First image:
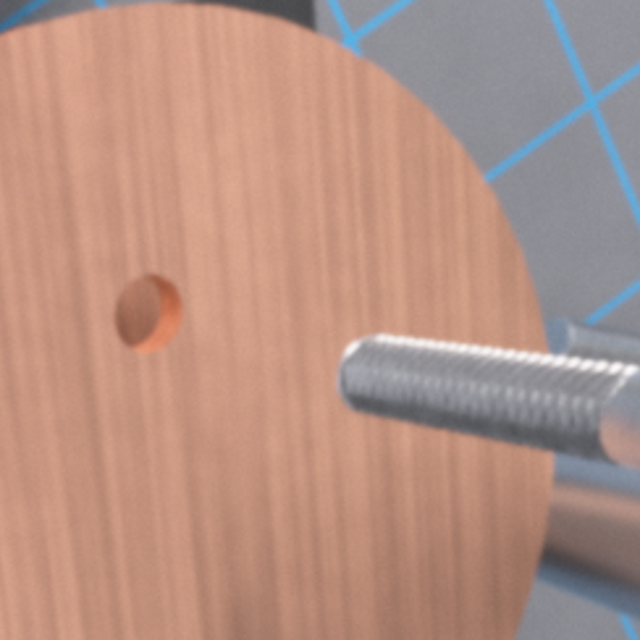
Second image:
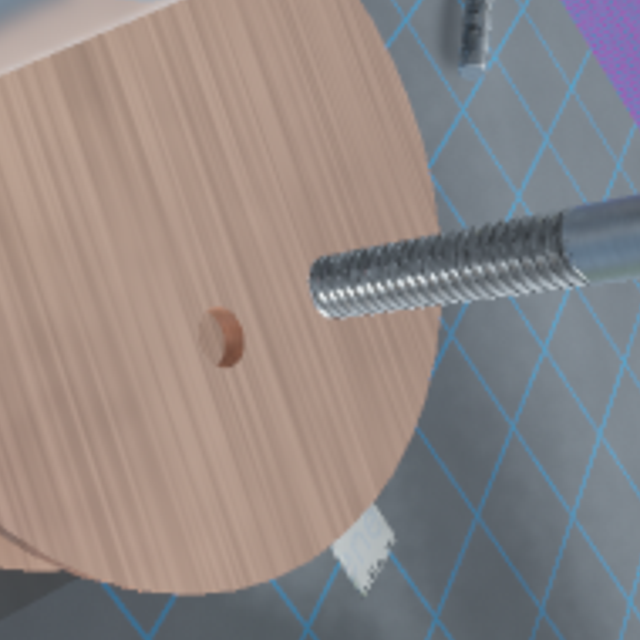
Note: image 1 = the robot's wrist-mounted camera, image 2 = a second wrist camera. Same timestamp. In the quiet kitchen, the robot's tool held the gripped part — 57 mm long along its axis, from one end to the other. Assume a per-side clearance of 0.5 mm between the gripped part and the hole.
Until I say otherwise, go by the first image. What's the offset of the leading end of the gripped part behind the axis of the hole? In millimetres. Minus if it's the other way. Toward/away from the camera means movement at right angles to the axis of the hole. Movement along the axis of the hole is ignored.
8.1
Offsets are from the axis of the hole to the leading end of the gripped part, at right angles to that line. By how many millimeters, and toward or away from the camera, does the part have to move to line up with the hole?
8.1 mm toward the camera.
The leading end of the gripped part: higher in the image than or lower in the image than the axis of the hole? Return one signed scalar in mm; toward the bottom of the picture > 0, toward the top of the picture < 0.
2.7
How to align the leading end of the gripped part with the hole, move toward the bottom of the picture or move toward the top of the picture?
Up
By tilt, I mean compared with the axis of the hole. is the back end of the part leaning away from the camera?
no
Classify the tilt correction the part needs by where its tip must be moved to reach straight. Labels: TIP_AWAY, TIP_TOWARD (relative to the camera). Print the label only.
TIP_TOWARD
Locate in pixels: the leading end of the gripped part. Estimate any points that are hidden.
(368, 374)
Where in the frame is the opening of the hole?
(148, 313)
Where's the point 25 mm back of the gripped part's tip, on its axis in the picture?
(589, 410)
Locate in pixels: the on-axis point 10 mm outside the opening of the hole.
(202, 321)
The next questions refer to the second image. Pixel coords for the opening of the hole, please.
(221, 337)
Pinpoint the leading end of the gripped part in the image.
(327, 287)
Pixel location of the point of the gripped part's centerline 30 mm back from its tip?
(590, 244)
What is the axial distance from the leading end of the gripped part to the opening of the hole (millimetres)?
26.1 mm
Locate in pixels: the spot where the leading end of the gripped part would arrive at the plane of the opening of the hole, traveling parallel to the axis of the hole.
(178, 315)
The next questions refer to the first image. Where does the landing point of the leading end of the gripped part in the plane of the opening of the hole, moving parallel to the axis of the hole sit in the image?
(202, 346)
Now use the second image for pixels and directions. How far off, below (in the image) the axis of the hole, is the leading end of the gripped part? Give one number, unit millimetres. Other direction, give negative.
-4.2
